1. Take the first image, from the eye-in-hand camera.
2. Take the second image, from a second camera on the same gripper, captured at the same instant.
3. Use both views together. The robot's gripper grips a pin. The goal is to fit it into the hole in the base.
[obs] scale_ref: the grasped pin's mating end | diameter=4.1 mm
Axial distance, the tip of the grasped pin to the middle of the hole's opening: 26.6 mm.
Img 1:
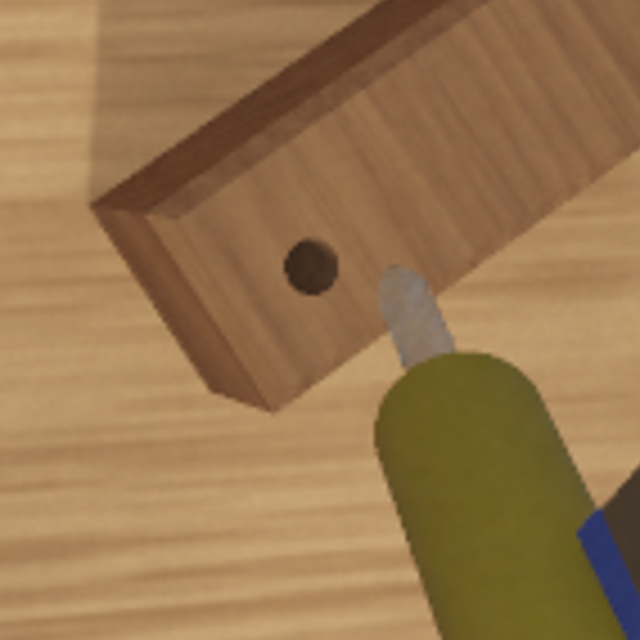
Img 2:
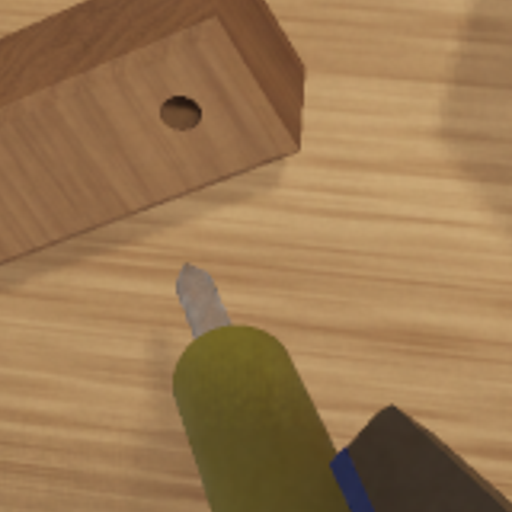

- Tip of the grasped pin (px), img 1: (390, 265)
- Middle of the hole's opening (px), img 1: (311, 266)
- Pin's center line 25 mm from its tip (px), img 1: (447, 398)
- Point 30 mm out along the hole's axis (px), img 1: (444, 290)
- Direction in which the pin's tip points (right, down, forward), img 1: [-0.01, -0.27, 0.96]
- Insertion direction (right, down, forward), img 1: [-0.22, 0.04, 0.98]
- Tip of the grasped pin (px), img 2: (186, 265)
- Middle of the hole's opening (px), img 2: (180, 113)
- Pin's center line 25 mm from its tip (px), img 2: (224, 359)
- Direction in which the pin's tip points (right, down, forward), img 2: [-0.01, -0.27, 0.96]
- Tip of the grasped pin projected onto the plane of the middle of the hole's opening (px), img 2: (204, 128)
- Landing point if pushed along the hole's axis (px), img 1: (278, 247)
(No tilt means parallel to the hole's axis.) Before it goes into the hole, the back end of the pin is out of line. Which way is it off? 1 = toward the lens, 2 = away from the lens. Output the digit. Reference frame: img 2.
1
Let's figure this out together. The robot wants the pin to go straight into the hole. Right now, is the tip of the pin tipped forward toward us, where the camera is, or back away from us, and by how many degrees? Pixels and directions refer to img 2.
Back away from us, 19 degrees.
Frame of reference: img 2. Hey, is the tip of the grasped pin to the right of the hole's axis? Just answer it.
Yes
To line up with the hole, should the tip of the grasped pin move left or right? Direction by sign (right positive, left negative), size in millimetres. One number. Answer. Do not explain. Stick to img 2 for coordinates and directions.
-3
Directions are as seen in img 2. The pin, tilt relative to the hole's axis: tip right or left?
Left
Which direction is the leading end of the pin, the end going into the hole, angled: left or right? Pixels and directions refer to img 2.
left
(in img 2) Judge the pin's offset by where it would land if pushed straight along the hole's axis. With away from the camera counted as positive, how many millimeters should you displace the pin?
-2 mm
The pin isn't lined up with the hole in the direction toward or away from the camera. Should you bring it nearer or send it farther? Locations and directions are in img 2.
Nearer
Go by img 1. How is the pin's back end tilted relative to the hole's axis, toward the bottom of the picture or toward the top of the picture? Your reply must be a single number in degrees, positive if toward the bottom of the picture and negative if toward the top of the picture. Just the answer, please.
20
